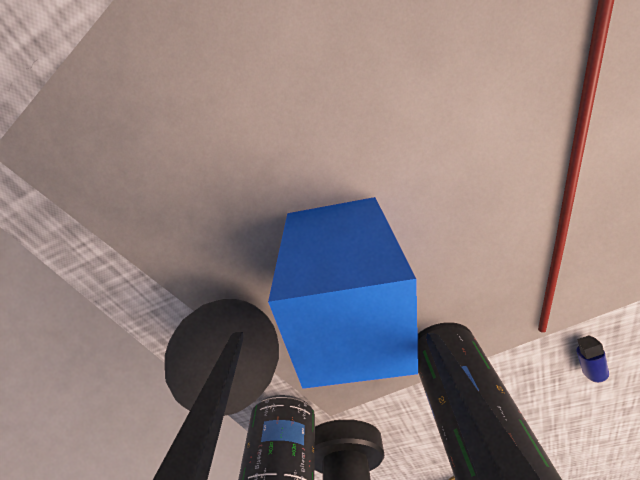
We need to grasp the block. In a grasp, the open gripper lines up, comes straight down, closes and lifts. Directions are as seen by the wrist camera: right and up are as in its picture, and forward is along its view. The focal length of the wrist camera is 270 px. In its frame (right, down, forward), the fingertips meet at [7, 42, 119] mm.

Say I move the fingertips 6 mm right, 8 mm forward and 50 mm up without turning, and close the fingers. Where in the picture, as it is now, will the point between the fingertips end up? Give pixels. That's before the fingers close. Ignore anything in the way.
[347, 223]

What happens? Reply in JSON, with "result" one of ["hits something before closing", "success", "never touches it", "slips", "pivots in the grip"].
{"result": "slips"}

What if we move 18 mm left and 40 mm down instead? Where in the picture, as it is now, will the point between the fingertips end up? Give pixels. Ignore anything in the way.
[295, 424]

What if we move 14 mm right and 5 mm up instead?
[366, 323]

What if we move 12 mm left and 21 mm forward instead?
[310, 320]

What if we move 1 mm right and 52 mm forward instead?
[332, 306]

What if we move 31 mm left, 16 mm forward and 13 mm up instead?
[272, 298]

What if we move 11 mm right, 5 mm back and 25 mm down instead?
[361, 397]

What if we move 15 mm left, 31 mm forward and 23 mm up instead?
[305, 274]

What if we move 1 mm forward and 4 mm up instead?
[335, 324]
